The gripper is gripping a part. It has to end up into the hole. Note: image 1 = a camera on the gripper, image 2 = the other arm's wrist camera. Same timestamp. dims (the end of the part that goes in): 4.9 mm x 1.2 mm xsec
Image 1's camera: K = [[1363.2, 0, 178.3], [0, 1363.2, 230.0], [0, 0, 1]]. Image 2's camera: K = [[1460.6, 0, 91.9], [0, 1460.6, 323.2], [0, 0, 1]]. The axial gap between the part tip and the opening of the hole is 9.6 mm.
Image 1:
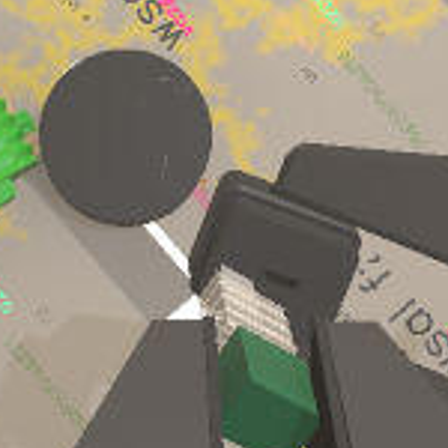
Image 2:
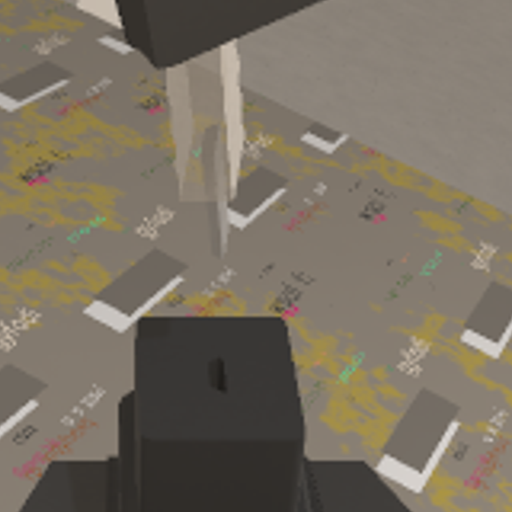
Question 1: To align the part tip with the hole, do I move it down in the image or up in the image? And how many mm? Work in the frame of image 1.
Down, 3 mm
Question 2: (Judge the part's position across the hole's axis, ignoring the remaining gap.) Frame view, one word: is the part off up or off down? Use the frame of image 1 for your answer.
up
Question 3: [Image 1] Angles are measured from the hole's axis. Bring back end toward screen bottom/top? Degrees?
Toward screen top, 9°
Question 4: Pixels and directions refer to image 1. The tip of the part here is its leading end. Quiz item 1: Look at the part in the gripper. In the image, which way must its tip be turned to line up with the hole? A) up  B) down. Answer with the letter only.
B
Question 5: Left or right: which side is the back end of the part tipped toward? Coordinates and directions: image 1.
Right
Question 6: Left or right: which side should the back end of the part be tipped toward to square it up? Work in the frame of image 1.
Left
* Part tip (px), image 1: (234, 276)
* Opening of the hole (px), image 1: (280, 280)
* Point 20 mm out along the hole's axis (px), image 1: (293, 320)
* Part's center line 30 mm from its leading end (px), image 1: (259, 386)
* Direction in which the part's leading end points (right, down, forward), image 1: [-0.05, -0.37, 0.93]
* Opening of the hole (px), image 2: (216, 374)
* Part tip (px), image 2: (219, 243)
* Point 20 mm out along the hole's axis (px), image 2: (228, 187)
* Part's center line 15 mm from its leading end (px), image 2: (207, 108)
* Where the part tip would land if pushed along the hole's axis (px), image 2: (214, 326)
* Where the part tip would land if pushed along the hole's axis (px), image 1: (231, 259)
